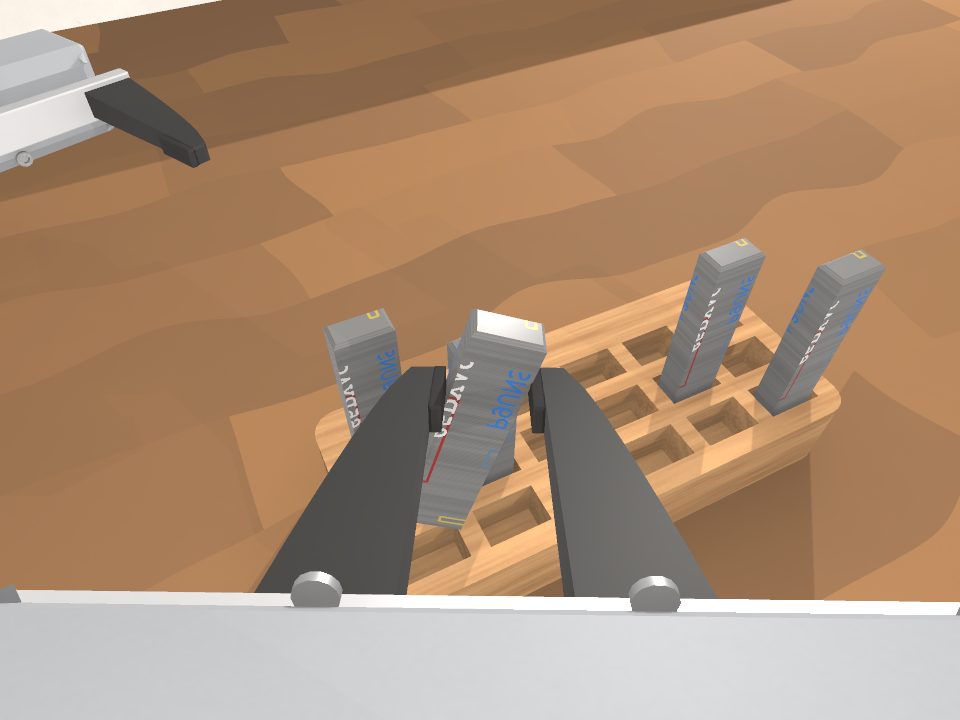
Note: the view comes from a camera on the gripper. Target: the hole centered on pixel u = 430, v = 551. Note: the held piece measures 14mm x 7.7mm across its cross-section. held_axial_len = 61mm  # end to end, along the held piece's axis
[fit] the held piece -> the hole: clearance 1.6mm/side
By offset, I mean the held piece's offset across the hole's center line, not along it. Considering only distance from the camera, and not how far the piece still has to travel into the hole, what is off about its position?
It is too far from the camera

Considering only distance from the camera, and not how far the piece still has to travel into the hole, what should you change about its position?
Move it closer to the camera

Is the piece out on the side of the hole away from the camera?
Yes

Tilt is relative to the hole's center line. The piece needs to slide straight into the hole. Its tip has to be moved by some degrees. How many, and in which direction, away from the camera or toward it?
2 degrees, away from the camera.

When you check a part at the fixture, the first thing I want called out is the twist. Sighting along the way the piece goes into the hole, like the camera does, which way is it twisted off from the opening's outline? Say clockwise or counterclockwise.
clockwise

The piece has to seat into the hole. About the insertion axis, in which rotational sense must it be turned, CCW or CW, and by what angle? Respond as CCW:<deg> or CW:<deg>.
CCW:27

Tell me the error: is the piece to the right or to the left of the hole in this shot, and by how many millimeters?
To the right, 2 millimeters

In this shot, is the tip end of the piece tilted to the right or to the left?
It's tilted to the left.

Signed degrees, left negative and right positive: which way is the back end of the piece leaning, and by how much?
+17°

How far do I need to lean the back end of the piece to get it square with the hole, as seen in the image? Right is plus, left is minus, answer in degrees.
-17°
